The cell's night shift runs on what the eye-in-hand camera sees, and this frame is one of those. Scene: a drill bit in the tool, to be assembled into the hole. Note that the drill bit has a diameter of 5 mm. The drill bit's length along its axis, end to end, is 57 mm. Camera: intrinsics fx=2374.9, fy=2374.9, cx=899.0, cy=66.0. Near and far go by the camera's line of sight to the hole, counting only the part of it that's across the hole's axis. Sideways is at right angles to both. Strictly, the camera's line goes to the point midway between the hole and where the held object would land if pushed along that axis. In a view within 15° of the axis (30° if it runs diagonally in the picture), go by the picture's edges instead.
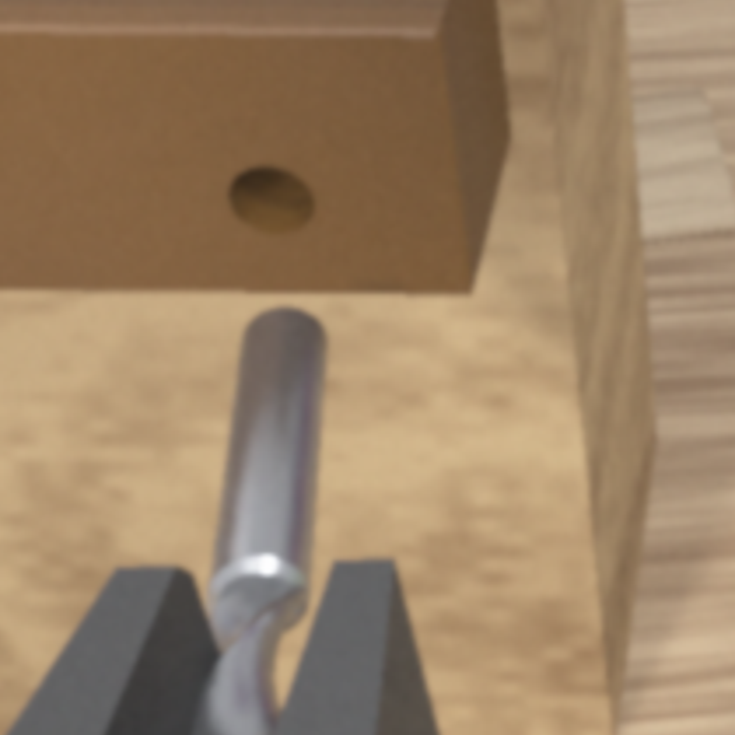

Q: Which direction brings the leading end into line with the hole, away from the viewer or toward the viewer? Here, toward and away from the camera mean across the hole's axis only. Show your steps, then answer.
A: Leading end at (285, 339), hole at (271, 200)
Gap along the axis ≈ 10.1 mm
Pushed straight in, it lands at (321, 231)
Its miss has a component of 13.8 px away from the viewer
Scale that way ≈ 12.36 px/mm
Offset = 13.8 / 12.36 = 1.1 mm
Answer: Toward
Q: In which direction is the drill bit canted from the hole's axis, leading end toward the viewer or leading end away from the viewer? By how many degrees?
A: Away, 13°
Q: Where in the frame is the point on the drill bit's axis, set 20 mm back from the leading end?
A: (264, 539)
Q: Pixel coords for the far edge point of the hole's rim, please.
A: (260, 231)
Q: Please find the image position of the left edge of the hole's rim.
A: (229, 187)
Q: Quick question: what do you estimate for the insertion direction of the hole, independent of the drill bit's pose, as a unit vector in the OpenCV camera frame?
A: [0.01, -0.57, 0.82]
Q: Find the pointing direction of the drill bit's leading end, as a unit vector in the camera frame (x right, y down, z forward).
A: [-0.18, -0.41, 0.89]
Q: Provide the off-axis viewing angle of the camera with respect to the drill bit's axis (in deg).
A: 31°
